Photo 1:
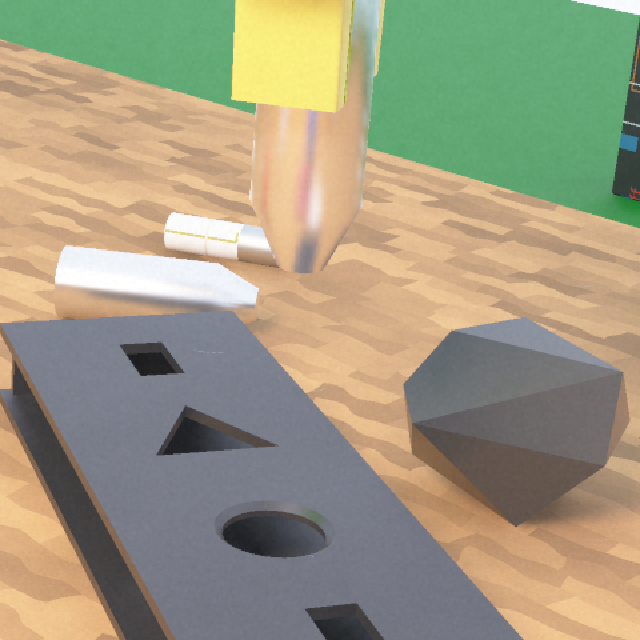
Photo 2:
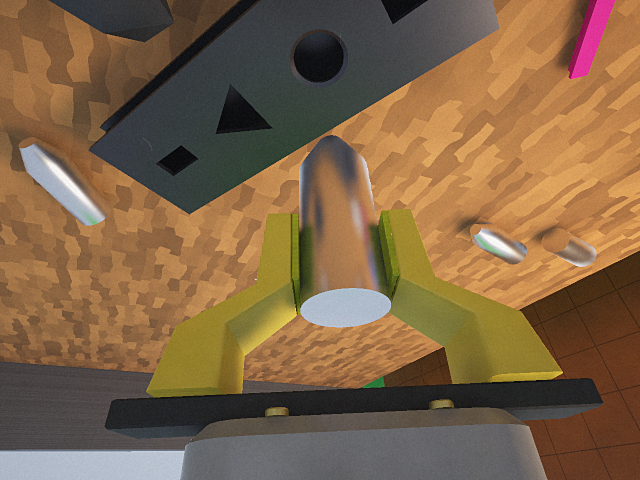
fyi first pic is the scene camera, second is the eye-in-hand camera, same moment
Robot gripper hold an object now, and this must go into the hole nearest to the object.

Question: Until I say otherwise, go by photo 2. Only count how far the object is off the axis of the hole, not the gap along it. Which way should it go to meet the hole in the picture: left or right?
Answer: Left

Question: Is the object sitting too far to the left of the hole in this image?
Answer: No

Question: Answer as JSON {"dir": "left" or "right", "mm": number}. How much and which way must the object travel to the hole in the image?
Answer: {"dir": "left", "mm": 1.1}

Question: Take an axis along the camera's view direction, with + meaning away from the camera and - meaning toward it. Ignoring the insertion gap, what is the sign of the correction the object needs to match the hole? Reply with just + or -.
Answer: +
